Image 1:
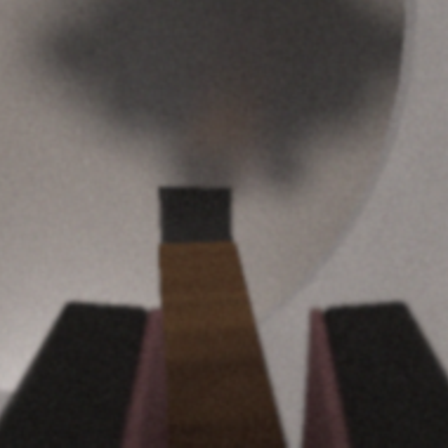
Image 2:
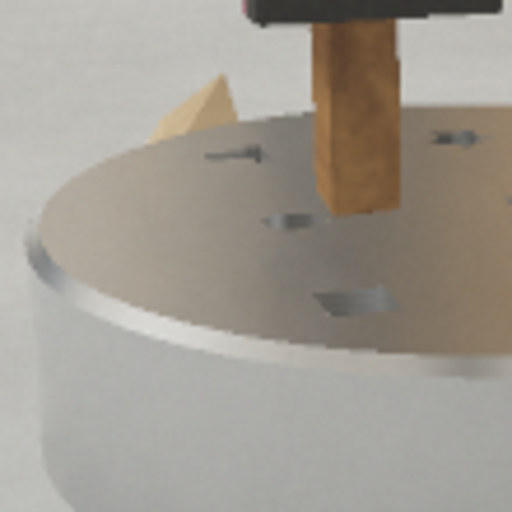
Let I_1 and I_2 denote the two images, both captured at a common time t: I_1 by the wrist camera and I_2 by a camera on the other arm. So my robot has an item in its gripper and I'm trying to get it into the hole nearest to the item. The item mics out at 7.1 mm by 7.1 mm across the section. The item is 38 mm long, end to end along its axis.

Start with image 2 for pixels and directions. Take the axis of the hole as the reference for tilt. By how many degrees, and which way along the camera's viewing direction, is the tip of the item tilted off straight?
7° away from the camera
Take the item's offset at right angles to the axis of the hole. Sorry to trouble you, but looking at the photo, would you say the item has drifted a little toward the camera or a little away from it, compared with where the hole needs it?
toward
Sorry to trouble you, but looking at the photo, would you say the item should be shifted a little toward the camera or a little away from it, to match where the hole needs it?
away
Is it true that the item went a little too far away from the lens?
No
